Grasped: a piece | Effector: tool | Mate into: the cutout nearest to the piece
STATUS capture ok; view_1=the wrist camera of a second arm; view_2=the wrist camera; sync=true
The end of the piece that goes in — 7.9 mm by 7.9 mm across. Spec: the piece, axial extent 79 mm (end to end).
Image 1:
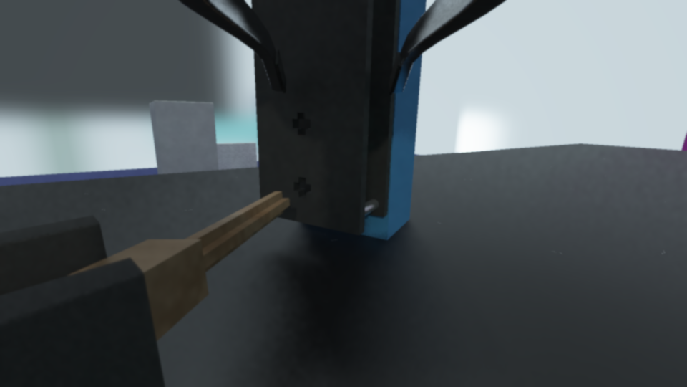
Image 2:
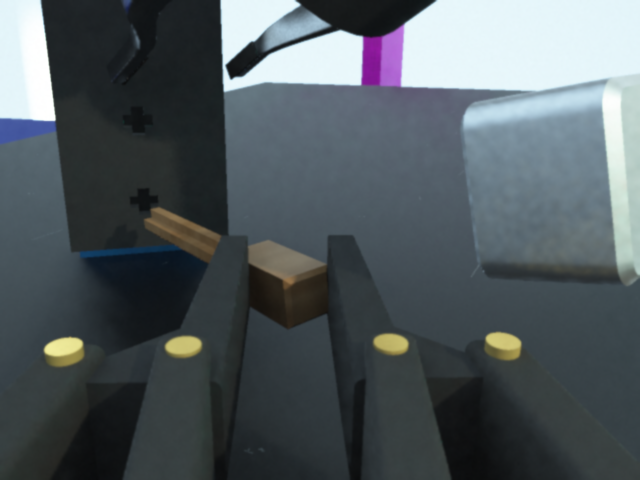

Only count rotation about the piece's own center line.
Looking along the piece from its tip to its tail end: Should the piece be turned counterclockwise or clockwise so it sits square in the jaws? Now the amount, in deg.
counterclockwise, 6 deg
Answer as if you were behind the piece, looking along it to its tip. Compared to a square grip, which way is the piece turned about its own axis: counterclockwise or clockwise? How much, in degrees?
counterclockwise, 6 deg
